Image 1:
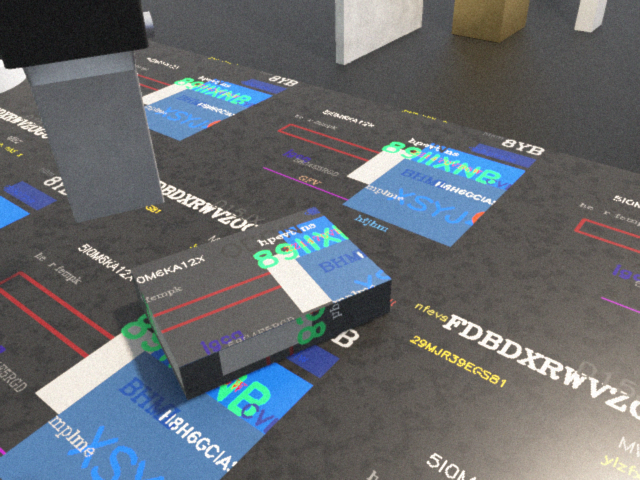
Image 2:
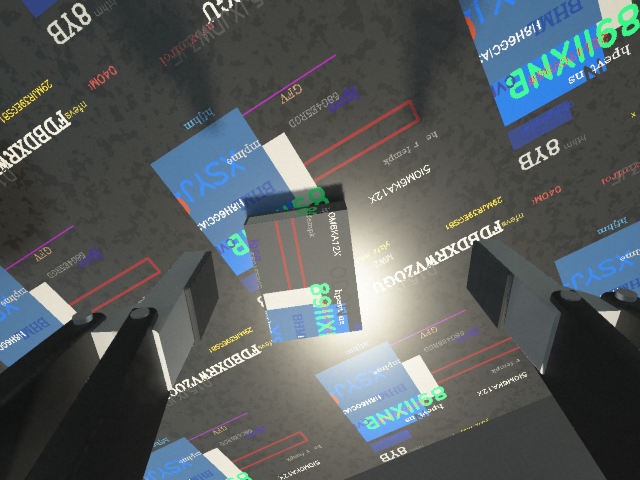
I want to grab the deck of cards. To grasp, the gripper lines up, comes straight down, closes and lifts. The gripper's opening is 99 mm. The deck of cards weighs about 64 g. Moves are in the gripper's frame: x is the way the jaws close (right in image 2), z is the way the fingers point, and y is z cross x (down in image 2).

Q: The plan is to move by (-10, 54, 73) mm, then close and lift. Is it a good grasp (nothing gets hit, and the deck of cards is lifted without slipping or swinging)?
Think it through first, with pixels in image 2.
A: Open fingertips: (239, 294) and (395, 288)
Their height above the table: 10 mm
Way in: clear.
The fingers overlap it by 7 mm from their tips.
Width at the pads: 61 mm
Once gripped, the pads press on it about 5° from head-on.
Weight: about 64 g
Center of mass: (307, 274), 11 mm horizontally from the middle of where it's gripped
The pads can hold that.
Answer: Yes.
